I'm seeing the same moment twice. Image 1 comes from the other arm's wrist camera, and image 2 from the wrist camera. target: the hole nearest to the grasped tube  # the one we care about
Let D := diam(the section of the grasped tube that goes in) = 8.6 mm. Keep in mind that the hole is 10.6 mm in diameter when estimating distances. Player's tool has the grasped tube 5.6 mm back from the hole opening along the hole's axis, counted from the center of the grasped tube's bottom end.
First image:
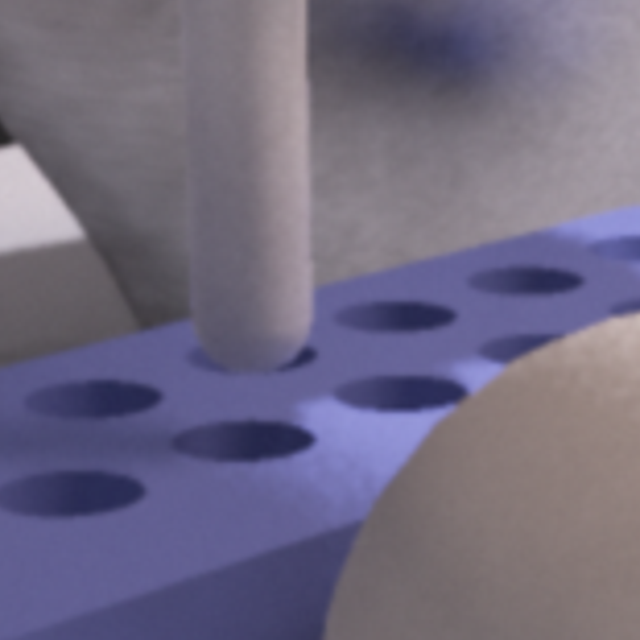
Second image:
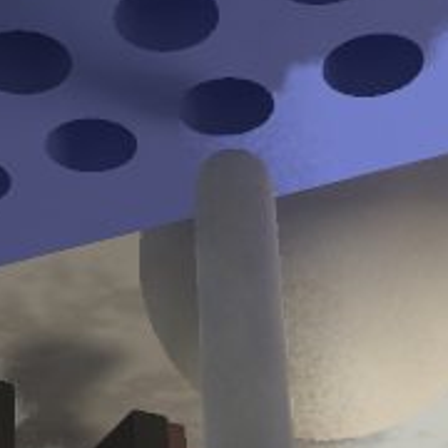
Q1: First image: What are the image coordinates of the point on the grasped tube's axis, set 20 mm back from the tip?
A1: [245, 96]
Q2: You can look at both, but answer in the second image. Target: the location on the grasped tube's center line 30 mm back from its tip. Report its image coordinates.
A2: [246, 409]
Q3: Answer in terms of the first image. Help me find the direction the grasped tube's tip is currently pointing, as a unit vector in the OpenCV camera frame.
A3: [-0.01, 0.96, 0.28]
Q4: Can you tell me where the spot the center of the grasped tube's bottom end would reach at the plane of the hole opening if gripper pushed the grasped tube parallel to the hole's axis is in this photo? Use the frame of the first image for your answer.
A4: [255, 444]
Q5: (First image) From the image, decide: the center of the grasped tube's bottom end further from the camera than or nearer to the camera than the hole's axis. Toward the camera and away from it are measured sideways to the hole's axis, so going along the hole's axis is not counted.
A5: nearer
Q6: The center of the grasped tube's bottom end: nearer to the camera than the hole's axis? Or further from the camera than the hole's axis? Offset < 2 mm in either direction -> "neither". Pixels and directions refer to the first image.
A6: neither
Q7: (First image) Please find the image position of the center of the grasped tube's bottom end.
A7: [253, 371]
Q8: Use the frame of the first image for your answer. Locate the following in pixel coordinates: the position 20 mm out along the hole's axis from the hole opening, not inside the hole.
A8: [236, 171]
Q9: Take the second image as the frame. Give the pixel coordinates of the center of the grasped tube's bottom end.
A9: [231, 156]
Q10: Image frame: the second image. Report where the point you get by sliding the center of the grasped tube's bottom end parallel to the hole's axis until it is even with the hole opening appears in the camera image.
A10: [229, 115]
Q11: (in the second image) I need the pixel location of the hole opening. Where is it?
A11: [225, 107]
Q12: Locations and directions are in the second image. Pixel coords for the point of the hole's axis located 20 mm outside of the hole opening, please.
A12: [235, 265]
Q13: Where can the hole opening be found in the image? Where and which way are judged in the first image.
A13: [243, 440]
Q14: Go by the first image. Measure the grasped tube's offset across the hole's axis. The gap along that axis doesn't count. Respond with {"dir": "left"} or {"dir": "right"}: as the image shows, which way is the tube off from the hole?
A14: {"dir": "right"}
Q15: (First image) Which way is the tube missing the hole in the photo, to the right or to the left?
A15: It's missing it to the right.
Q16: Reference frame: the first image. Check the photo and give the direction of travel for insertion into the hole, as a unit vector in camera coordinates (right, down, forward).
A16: [-0.01, 0.96, 0.28]
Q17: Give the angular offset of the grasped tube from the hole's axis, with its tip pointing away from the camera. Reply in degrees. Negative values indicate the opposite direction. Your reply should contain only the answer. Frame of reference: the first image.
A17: 0
